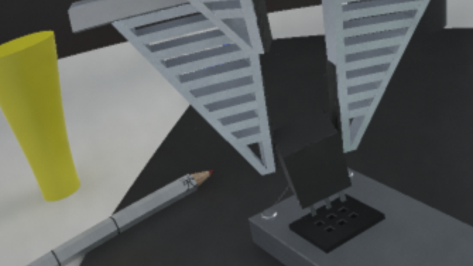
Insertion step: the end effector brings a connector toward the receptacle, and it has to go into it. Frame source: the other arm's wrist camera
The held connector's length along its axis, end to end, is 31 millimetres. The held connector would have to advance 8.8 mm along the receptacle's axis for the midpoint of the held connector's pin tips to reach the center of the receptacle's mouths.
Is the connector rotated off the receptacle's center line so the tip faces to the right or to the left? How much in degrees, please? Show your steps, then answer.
Tip at [325, 201]
30 mm back along its center line: [303, 133]
If it were straight, that would be at [313, 111]
The difference has a component of 12.3 px to the left
At about 3.61 px/mm, that's 12.3 / 3.61 = 3.4 mm
Its back end leans asin(3.4 / 30) = 7° that way, so its tip points to the right
Answer: 7° right
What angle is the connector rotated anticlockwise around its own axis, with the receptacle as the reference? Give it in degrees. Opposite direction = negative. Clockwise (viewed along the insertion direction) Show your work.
Across its tip, its midline runs from [308, 209] to [342, 192]
Matched to the receptacle, that would run from [311, 212] to [338, 189]
So it's rolled about 19° clockwise
Answer: -19
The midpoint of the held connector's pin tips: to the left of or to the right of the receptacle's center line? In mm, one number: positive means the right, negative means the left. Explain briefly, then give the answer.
Tip at [325, 201], receptacle at [336, 219]
Gap along the axis ≈ 8.8 mm
Pushed straight in, it lands at [328, 224]
Its miss has a component of 8.7 px to the left
Scale that way ≈ 3.11 px/mm
Offset = 8.7 / 3.11 = 2.8 mm
Answer: -2.8
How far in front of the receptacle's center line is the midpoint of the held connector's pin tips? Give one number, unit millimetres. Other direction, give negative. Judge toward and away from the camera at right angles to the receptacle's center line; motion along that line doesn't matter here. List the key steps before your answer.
Tip at [325, 201], receptacle at [336, 219]
Gap along the axis ≈ 8.8 mm
Pushed straight in, it lands at [328, 224]
Its miss has a component of 4.1 px toward the viewer
Scale that way ≈ 1.74 px/mm
Offset = 4.1 / 1.74 = 2.4 mm
Answer: +2.4
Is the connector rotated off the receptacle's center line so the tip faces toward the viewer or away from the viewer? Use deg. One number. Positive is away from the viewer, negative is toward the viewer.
+20
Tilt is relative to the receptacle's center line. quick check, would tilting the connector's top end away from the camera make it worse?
no
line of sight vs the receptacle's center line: 56°
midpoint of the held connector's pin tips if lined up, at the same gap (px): [333, 195]
